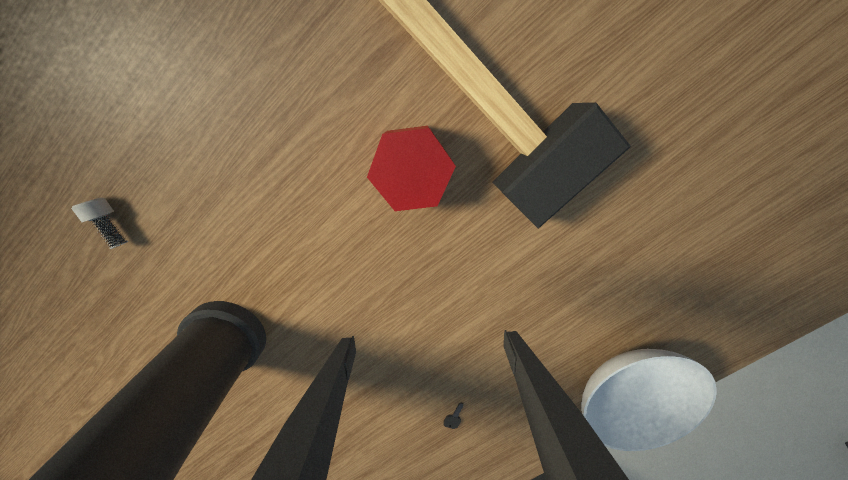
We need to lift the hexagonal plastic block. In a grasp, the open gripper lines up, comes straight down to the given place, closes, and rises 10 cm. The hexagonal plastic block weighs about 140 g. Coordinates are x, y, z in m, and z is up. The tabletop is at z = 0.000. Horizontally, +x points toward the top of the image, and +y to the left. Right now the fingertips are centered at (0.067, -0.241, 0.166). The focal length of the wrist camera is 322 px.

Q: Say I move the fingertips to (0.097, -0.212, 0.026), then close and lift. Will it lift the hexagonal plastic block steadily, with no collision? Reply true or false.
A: false

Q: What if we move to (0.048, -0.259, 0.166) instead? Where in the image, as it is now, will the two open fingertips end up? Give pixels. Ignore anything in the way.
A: (388, 369) and (531, 363)

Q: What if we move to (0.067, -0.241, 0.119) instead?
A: (367, 298) and (487, 293)

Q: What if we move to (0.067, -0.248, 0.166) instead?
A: (366, 342) and (515, 337)

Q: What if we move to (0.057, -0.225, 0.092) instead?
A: (353, 290) and (459, 286)

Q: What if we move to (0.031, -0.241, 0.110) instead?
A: (372, 332) and (481, 327)

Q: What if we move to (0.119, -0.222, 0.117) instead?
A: (332, 227) and (462, 221)

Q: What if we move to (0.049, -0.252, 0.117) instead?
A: (384, 317) and (499, 313)
